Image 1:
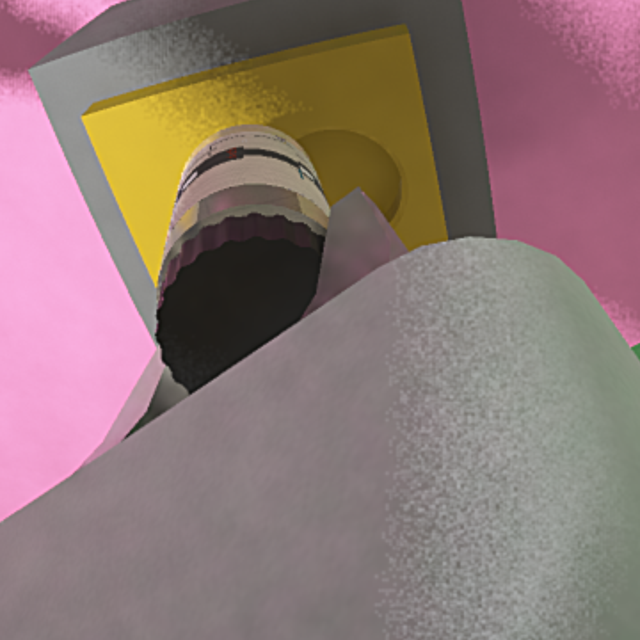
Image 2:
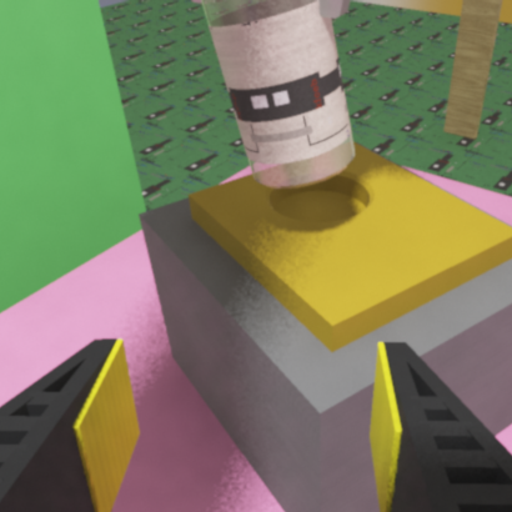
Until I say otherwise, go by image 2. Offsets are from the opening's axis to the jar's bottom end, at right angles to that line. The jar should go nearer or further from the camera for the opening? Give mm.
Further, 30 mm.
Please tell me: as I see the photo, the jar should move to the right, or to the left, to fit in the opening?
To the right
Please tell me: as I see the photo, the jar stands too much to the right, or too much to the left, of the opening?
Too much to the left
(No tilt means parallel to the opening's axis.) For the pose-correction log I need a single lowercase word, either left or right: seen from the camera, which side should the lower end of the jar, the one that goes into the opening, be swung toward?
left
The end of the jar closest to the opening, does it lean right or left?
It leans right.
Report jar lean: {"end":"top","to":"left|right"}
{"end":"top","to":"left"}
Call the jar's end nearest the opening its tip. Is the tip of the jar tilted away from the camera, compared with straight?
No
